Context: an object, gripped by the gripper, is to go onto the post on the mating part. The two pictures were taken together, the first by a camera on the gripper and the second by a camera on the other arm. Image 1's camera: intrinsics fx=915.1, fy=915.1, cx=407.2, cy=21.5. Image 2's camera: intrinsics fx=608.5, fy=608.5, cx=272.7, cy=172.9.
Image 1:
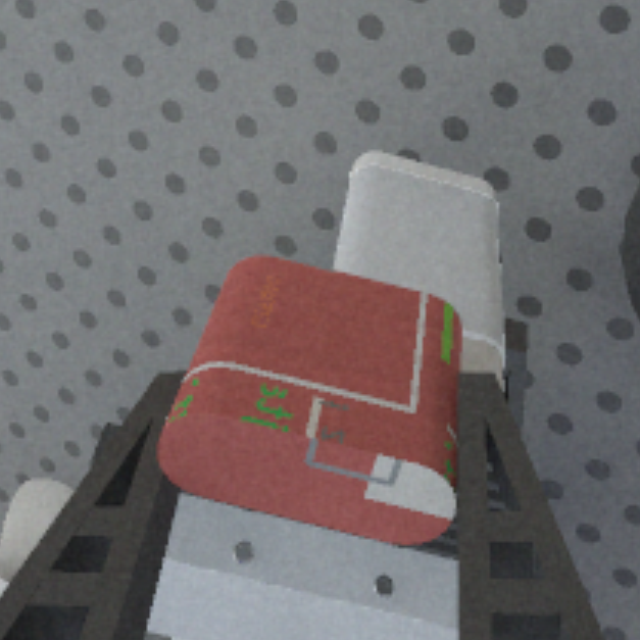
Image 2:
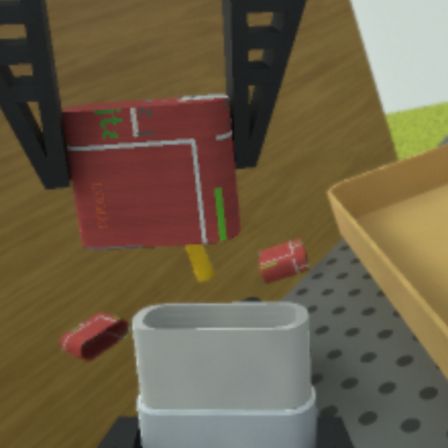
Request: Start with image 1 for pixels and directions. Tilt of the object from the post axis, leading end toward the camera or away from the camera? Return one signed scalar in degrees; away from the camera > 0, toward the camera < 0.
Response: 0.3

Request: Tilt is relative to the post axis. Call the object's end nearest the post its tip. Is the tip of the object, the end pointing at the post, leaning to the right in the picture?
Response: Yes

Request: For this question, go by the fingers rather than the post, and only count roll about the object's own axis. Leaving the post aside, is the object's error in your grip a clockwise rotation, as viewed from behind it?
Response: Yes

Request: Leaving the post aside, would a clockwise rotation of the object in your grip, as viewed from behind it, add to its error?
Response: Yes

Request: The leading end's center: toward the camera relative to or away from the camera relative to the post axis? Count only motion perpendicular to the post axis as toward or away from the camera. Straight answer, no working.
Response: toward

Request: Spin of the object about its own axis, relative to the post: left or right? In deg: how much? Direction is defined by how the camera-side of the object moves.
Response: left, 2.0 degrees

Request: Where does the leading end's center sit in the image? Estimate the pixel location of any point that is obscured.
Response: (343, 309)

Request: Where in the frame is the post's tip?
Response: (408, 416)

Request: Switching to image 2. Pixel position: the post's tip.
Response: (220, 315)

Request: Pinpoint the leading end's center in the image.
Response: (162, 236)

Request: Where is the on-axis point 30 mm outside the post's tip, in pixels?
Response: (207, 153)

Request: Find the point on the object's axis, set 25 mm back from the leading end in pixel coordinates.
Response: (147, 123)

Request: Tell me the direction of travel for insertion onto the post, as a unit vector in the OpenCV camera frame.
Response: [0.05, 0.97, 0.24]

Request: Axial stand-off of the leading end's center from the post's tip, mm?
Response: 7 mm

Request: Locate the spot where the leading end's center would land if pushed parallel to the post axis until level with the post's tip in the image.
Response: (165, 266)

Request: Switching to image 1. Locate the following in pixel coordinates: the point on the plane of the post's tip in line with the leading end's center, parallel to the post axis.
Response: (348, 277)

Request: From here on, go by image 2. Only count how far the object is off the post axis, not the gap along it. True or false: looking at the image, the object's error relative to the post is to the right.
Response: False
